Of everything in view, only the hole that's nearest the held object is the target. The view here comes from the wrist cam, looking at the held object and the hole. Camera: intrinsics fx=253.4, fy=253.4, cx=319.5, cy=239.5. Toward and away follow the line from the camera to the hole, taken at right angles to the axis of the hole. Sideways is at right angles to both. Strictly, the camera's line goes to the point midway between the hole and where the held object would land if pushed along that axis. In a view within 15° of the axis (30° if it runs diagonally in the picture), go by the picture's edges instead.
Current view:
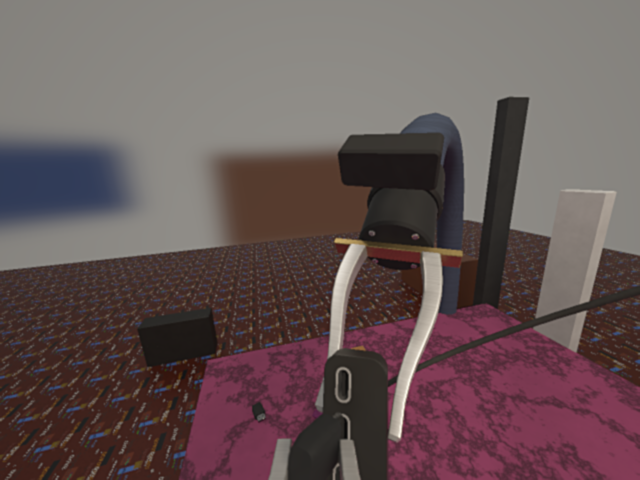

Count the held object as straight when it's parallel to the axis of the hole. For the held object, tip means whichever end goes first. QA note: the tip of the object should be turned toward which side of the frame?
Left
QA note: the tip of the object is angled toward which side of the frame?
Right
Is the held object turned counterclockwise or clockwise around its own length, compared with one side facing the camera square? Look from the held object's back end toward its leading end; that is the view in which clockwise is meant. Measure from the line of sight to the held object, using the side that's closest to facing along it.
counterclockwise
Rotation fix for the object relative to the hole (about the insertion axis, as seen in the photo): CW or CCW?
CCW
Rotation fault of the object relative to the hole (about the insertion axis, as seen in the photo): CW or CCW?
CW
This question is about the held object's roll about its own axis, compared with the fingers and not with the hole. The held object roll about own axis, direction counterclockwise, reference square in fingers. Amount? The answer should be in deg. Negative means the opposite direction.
-8
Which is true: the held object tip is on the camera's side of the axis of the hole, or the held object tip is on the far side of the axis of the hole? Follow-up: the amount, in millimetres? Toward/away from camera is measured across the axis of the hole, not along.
camera's side, 6.5 mm
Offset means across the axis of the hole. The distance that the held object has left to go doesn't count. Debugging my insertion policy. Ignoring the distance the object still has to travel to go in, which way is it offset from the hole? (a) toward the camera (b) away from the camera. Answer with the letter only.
a
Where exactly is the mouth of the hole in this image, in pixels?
(342, 432)
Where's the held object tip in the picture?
(337, 429)
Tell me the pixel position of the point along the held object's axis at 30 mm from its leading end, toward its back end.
(305, 465)
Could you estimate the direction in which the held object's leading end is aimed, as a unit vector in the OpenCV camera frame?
[0.47, 0.19, 0.86]
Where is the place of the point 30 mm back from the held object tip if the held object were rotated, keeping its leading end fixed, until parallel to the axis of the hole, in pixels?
(318, 470)
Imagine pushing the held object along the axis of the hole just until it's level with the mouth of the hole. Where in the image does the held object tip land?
(342, 417)
